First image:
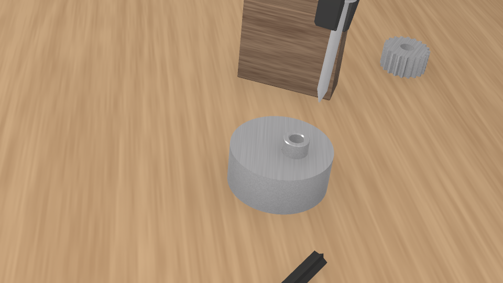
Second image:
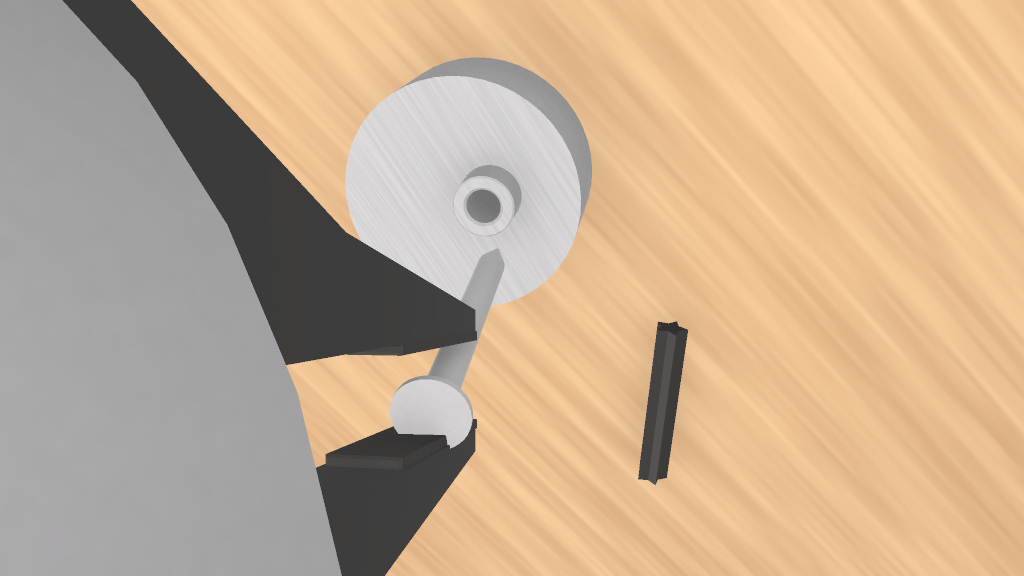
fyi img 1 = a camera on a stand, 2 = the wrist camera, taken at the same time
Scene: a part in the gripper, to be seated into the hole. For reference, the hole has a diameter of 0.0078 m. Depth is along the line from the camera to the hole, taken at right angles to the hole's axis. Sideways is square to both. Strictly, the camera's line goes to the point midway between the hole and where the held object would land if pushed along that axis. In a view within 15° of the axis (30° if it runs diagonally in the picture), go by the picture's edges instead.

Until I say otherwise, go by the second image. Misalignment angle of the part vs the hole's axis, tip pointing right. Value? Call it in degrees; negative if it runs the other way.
-3
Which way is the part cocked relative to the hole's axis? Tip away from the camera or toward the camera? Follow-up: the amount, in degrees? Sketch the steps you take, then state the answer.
If it were straight, the part would be seen about 25° from end-on
It's seen about 23° from end-on
Its back end leans 25 - 23 = 2° toward the camera, so its tip points away from the camera
Answer: away, 2°
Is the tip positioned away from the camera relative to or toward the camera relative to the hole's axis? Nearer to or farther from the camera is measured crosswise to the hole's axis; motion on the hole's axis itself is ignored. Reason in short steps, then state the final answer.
The second image: tip at [497, 250], hole at [482, 207]
The first image: tip at [319, 102], hole at [296, 138]
Let g be the gap along the axis, d the offset away from the second image's camera, and s the offset to the right in the second image
s ≈ 7.1 mm
In the second image it looks 5.3 mm out along the axis: 0.39 g + 0.92 d - 0.04 s = 5.3
In the first image it looks 19.5 mm out along the axis: 0.81 g - 0.32 d - 0.5 s = 19.5
Solving: g = 26.4 mm, d = -5.1 mm
Answer: toward
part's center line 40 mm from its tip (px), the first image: [336, 32]
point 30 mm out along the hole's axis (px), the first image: [304, 90]
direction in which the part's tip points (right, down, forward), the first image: [-0.13, 0.77, 0.62]
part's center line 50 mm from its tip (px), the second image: [444, 381]
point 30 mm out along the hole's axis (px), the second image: [448, 258]
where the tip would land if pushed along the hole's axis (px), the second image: [521, 205]
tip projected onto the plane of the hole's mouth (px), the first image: [311, 144]
